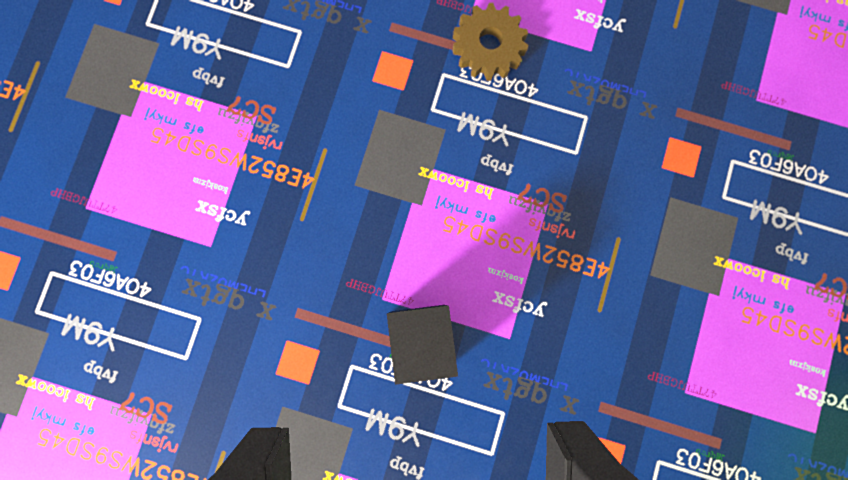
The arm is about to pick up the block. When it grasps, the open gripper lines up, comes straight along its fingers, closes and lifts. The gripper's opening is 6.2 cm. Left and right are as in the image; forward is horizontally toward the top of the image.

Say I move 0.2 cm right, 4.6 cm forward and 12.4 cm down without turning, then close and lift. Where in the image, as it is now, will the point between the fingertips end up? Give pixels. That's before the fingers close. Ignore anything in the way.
(422, 282)

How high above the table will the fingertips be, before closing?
2.3 cm

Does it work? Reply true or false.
false
